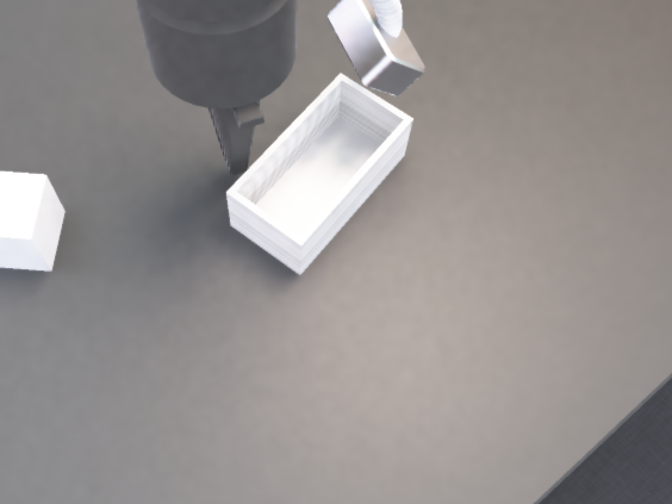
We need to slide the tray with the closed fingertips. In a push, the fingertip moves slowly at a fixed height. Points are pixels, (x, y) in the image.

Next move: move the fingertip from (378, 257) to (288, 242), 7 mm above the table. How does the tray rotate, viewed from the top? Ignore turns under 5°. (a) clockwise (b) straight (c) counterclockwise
a
